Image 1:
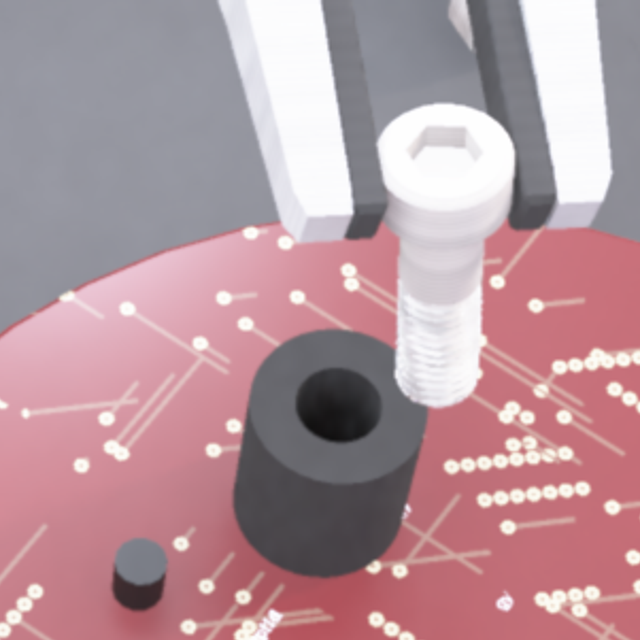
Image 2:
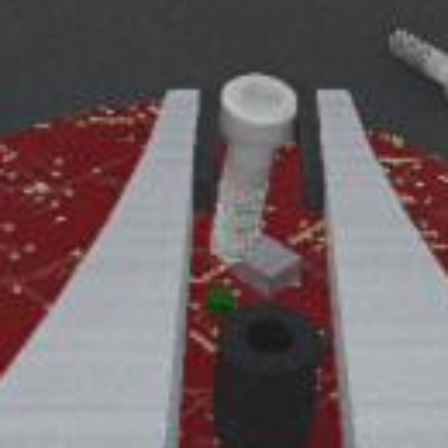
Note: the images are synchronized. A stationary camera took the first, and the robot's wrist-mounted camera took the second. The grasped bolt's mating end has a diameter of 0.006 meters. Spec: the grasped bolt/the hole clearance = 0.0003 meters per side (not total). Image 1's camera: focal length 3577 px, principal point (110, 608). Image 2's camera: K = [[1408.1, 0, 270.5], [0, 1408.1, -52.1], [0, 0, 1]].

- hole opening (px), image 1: (338, 405)
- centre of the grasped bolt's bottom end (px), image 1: (437, 376)
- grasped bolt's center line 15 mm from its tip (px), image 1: (441, 244)
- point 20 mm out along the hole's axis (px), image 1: (369, 260)
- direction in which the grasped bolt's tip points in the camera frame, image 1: [0.06, 0.56, 0.83]
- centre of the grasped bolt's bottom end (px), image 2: (232, 246)
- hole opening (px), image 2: (269, 336)
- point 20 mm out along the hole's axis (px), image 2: (279, 207)
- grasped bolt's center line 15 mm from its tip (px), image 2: (249, 157)
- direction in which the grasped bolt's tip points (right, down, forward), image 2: [-0.15, 0.84, 0.52]
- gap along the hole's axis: 10.5 mm
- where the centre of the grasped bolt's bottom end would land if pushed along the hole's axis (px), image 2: (228, 312)
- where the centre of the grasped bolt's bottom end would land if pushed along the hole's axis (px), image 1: (418, 449)

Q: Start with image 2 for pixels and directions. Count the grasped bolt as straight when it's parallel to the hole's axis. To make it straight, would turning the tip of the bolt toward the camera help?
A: Yes

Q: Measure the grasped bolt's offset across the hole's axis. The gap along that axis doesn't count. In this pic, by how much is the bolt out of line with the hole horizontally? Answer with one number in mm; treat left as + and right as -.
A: +5.6 mm

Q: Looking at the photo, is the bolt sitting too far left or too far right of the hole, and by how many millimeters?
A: Too far left, 5.6 mm

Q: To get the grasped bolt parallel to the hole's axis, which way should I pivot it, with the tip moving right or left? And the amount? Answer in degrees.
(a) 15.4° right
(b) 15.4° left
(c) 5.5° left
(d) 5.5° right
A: d

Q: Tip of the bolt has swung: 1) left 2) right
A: 1

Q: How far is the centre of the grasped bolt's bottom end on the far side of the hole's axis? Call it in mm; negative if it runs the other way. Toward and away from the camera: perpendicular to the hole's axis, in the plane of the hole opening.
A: 4.2

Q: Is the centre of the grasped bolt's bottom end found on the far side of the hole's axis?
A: yes

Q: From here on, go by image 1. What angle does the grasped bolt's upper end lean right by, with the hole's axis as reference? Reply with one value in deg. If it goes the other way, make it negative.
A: -7.4

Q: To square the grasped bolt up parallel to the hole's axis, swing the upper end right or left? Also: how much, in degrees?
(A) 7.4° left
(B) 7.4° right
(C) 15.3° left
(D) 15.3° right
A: B
